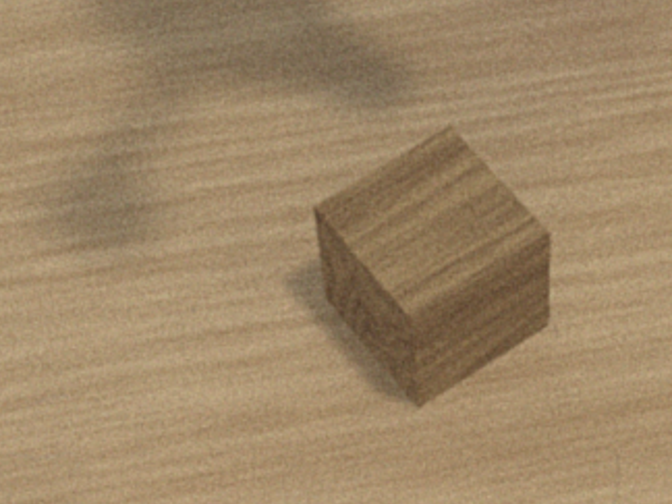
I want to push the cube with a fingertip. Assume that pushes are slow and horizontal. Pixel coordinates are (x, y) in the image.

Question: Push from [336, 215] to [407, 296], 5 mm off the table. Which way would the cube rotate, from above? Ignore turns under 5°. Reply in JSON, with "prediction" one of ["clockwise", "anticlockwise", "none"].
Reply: {"prediction": "anticlockwise"}
